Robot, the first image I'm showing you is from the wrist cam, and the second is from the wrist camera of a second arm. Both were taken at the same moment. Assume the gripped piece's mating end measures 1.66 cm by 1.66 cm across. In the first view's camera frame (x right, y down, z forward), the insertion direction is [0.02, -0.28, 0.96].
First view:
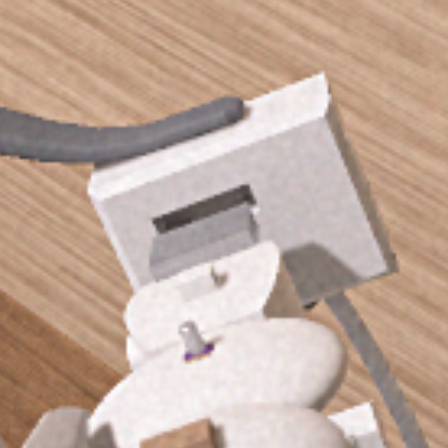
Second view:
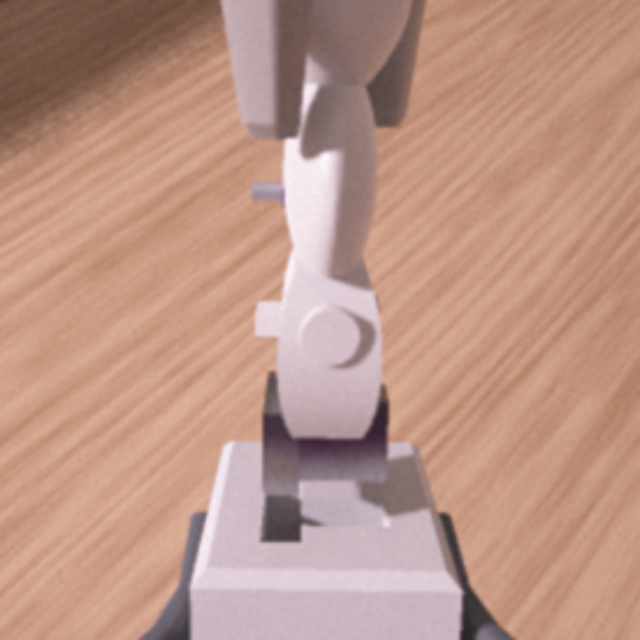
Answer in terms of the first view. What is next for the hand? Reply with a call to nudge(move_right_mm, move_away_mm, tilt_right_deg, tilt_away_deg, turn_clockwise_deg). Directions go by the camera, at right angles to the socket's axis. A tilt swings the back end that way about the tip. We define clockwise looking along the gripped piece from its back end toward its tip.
nudge(-0.1, 0.2, 0, 0, 0)
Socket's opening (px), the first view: (219, 245)
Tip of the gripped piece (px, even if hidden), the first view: (219, 261)
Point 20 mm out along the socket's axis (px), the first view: (217, 301)
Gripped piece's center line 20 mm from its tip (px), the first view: (217, 320)
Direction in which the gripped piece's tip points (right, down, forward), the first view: [0.03, -0.28, 0.96]
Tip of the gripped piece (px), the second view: (324, 469)
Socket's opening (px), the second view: (325, 511)
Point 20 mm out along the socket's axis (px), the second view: (327, 377)
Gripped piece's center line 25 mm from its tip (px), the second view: (328, 295)
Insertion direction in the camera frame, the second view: [-0.01, 0.97, 0.26]
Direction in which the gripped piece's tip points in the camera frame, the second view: [-0.01, 0.96, 0.26]
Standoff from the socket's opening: 6.3 mm
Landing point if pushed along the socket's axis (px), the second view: (324, 510)
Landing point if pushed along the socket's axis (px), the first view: (220, 244)
